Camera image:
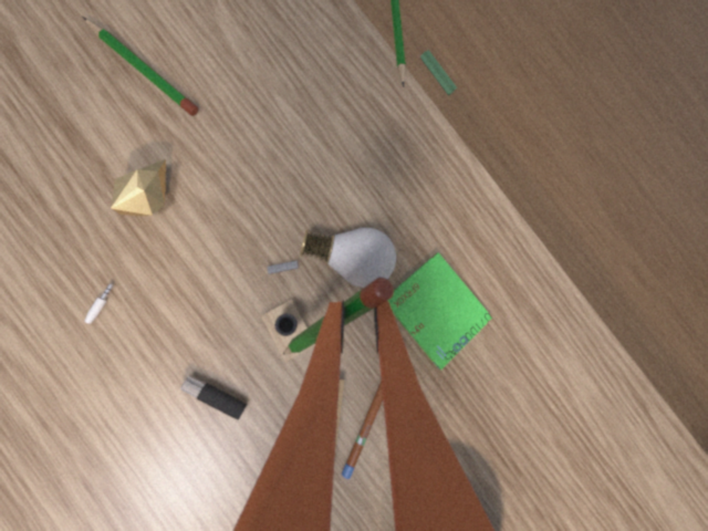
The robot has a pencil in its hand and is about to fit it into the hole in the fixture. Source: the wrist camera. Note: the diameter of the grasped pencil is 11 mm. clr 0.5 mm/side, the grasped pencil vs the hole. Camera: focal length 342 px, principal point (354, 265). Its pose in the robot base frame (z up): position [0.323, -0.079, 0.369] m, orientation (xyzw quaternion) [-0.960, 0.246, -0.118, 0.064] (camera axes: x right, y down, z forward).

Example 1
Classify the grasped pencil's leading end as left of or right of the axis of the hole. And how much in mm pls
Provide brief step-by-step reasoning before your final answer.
Bottom at (283, 354), hole at (286, 324)
Gap along the axis ≈ 18.9 mm
Pushed straight in, it lands at (283, 352)
Its miss has a component of 1.7 px left
Scale that way ≈ 1.27 px/mm
Offset = 1.7 / 1.27 = 1.3 mm
Answer: left, 1.3 mm
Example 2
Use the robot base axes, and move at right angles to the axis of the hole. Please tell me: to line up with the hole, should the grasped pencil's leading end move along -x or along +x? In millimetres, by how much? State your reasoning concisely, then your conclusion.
Move right ≈ 1.4 mm, along [0.87, -0.50, 0.00]
Move down in the image ≈ -21.8 mm, along [-0.50, -0.87, 0.00]
x: 1.4 × 0.87 + -21.8 × -0.5 = 12.1 mm
Answer: +x, 12.1 mm
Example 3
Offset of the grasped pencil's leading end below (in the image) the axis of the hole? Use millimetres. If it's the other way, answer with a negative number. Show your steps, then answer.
Bottom at (283, 354), hole at (286, 324)
Gap along the axis ≈ 18.9 mm
Pushed straight in, it lands at (283, 352)
Its miss has a component of 27.6 px down in the image
Scale that way ≈ 1.27 px/mm
Offset = 27.6 / 1.27 = 21.7 mm
Answer: 21.7
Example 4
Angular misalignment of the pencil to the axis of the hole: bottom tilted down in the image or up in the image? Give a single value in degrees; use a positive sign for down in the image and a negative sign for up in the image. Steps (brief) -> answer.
Bottom at (283, 354)
50 mm back along its center line: (309, 336)
If it were straight, that would be at (283, 359)
The difference has a component of 22.2 px up in the image
At about 1.66 px/mm, that's 22.2 / 1.66 = 13.4 mm
Its back end leans asin(13.4 / 50) = 16° that way, so its bottom points down in the image
Answer: 16
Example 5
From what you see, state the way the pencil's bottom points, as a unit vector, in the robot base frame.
[-0.41, -0.07, -0.91]
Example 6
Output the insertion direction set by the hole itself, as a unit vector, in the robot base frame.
[0.00, 0.00, -1.00]
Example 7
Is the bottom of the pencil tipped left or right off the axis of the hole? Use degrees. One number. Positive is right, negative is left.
-19
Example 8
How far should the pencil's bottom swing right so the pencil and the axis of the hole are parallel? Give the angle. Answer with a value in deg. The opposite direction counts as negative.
19
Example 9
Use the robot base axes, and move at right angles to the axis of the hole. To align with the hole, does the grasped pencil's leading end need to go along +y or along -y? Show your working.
Move right ≈ 1.4 mm, along [0.87, -0.50, 0.00]
Move down in the image ≈ -21.8 mm, along [-0.50, -0.87, 0.00]
y: 1.4 × -0.5 + -21.8 × -0.87 = 18.3 mm
Answer: +y
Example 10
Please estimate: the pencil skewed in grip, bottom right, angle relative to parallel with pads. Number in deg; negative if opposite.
-30
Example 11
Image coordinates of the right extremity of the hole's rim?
(293, 324)
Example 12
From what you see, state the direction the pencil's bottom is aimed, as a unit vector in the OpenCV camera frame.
[-0.49, 0.42, 0.77]
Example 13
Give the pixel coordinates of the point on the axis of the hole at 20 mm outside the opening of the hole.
(286, 324)
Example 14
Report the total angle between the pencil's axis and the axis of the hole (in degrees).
25°
